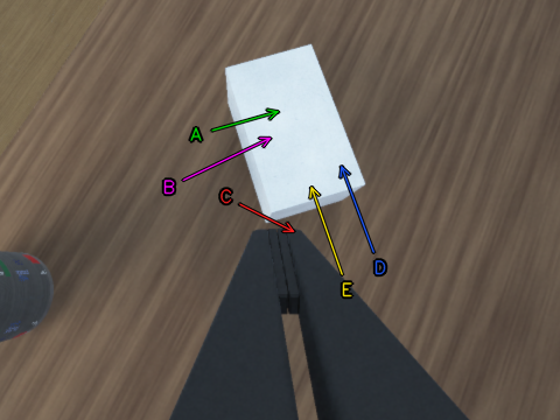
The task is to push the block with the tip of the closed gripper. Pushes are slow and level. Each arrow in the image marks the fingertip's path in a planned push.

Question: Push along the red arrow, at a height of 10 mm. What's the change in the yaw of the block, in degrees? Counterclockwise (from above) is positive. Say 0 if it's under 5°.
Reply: 13
